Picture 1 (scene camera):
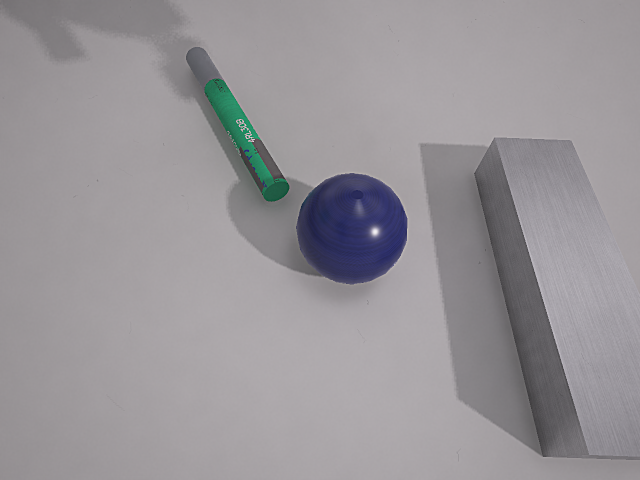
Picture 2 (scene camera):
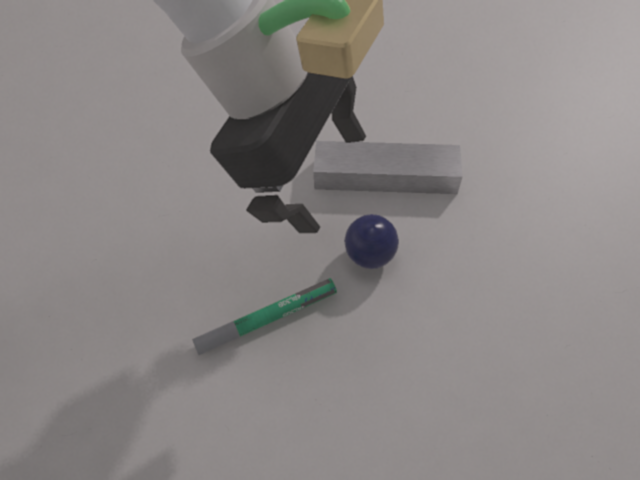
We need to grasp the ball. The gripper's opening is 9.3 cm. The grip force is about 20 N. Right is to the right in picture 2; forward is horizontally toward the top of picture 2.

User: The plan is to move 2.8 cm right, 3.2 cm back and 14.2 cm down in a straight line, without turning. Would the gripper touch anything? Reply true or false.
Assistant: true
